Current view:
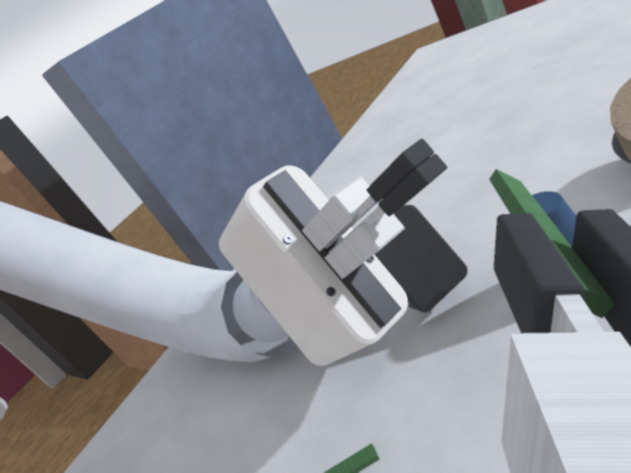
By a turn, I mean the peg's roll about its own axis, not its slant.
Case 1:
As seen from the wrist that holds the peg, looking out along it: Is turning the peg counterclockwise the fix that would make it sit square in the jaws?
Yes
